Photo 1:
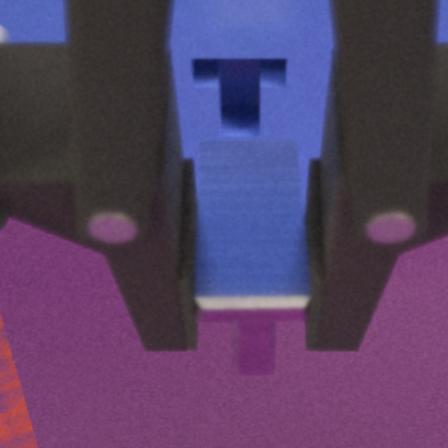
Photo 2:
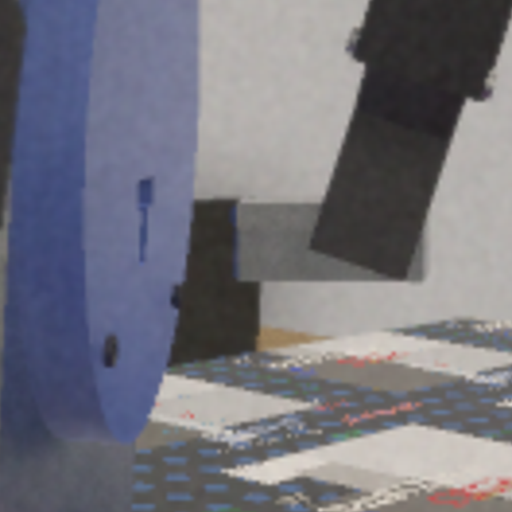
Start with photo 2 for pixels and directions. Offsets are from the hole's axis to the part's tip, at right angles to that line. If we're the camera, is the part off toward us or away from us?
away from us

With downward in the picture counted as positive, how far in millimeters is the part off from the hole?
+2.4 mm

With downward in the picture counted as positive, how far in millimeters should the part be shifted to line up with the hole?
-2.4 mm

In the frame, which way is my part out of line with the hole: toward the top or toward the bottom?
bottom

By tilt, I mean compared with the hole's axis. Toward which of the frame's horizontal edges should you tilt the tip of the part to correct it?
Toward the top edge

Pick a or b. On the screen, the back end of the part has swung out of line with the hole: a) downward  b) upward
b
